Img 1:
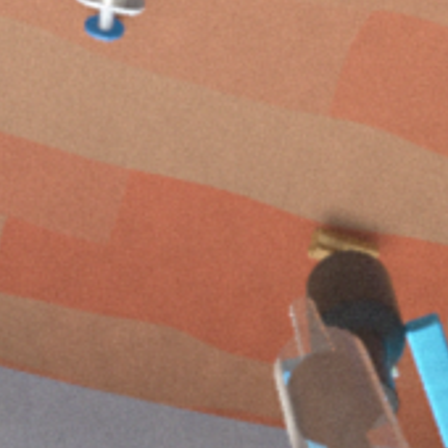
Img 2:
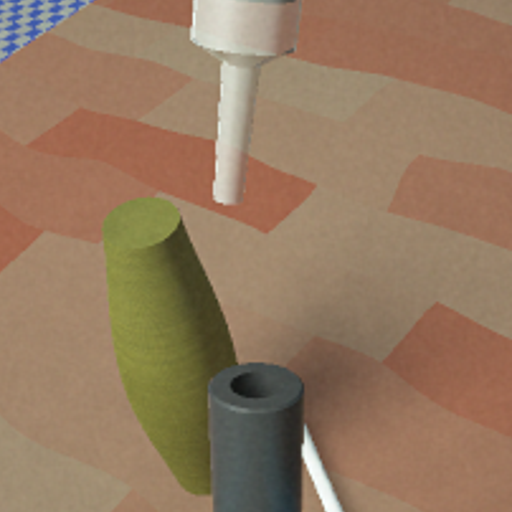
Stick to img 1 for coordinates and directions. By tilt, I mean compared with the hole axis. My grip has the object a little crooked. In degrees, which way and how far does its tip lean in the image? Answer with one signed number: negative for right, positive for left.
6°
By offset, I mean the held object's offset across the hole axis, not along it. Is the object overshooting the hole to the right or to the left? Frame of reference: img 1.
left
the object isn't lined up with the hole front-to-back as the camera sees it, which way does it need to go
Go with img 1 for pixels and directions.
back, away from the camera
